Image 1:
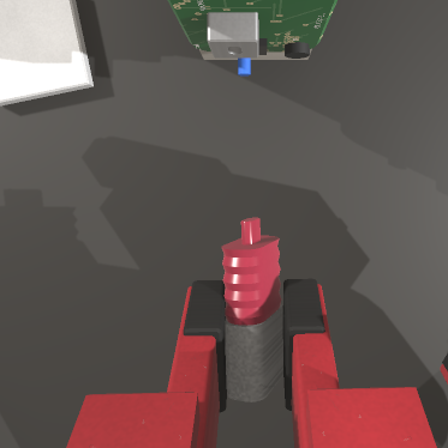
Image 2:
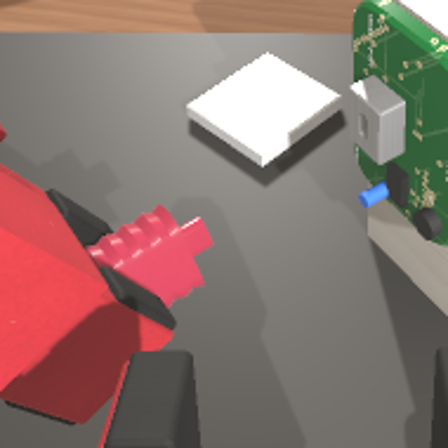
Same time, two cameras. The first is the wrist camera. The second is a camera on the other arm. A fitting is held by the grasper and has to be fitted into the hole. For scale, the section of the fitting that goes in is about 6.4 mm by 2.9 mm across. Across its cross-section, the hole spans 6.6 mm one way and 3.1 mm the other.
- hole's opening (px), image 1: (234, 50)
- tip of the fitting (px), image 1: (250, 219)
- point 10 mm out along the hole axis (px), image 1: (234, 94)
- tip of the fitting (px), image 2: (205, 230)
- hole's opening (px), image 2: (363, 126)
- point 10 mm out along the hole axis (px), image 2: (322, 147)
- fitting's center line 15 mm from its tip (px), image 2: (132, 274)
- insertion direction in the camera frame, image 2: [0.81, -0.42, 0.42]
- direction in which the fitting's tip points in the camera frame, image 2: [0.79, -0.47, 0.40]
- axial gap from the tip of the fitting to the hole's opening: 38.1 mm
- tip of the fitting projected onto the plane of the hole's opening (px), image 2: (373, 142)
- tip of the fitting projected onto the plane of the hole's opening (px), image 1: (249, 52)
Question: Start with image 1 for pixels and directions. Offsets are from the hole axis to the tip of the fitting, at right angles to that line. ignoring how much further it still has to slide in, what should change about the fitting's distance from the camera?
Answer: make it closer
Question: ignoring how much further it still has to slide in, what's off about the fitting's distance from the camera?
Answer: it's too far
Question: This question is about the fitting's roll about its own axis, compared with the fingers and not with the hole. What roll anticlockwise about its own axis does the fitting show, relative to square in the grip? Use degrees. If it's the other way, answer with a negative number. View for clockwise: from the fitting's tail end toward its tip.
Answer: 23
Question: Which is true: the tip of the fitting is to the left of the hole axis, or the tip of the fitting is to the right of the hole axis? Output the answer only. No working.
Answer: right
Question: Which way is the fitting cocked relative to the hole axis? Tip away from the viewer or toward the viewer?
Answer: toward
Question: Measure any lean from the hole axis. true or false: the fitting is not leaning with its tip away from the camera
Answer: true
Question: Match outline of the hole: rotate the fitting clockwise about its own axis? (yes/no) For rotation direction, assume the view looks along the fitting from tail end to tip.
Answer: yes
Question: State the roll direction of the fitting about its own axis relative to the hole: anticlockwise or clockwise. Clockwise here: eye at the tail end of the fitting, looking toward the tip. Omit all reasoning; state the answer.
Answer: anticlockwise
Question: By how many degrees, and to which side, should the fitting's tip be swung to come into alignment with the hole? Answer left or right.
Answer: 2 degrees, right
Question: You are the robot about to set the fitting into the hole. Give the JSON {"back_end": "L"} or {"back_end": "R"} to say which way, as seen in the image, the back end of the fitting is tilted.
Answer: {"back_end": "R"}
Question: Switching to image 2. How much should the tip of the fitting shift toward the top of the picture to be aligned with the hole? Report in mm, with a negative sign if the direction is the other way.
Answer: 3.7
